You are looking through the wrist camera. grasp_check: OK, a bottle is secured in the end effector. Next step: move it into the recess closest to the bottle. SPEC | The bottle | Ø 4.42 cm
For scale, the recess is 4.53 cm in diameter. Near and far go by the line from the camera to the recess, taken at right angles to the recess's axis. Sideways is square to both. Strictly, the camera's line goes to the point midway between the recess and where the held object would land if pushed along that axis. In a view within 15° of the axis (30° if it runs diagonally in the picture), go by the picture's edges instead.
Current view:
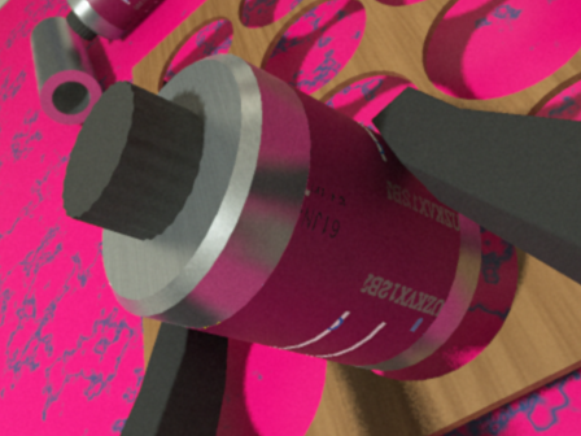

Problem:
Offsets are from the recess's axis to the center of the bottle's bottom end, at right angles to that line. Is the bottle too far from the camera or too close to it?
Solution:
Too close to the camera, by 2 mm.
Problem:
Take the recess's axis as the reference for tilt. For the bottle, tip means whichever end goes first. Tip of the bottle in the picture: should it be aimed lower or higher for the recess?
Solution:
lower
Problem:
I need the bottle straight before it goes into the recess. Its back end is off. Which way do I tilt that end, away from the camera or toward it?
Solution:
Toward the camera.
